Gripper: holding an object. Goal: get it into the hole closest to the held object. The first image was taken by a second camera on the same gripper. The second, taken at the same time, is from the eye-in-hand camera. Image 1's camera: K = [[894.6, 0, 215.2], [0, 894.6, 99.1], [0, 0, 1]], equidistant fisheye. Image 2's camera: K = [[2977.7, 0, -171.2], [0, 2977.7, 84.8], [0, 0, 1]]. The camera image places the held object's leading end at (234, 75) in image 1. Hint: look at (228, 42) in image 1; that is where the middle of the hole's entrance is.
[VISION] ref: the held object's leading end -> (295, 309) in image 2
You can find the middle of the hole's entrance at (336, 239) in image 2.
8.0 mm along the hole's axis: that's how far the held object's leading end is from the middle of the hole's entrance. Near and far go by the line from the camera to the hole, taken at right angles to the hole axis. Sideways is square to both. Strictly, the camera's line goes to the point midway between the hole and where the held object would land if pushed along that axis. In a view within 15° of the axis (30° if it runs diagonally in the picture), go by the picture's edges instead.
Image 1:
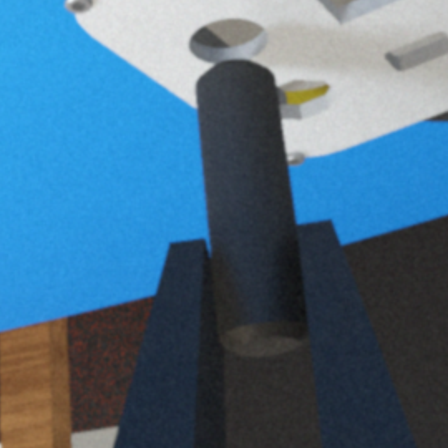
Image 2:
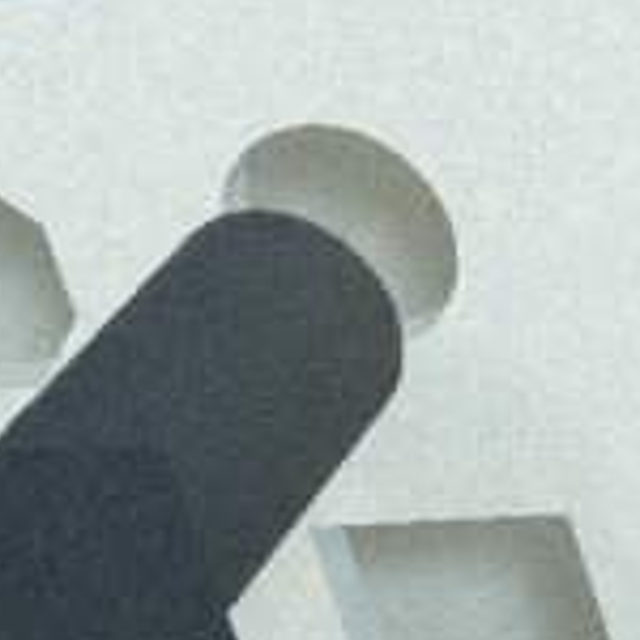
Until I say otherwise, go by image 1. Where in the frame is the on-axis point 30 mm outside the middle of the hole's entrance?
(245, 184)
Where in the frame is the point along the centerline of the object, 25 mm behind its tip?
(249, 198)
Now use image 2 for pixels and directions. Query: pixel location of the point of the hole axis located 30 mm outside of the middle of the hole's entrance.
(118, 491)
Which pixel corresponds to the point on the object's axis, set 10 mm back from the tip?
(224, 392)
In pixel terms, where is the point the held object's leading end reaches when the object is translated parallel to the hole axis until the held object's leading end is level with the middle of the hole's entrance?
(348, 248)
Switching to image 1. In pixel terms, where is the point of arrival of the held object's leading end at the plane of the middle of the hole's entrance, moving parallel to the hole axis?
(230, 39)
